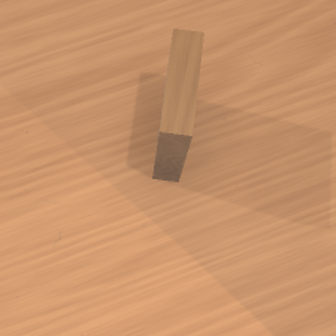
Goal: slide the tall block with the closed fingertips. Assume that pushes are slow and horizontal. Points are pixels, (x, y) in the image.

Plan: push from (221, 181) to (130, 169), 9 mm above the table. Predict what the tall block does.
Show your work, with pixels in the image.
In the image, it goes mostly left.
The center of mass is at (176, 111). Projected to the push's height, it's at (172, 131).
The push's line passes below the center of mass.
Pushing left, below the center of mass, turns it clockwise.
Answer: It slides, and turns clockwise by about 50° (seen from above).
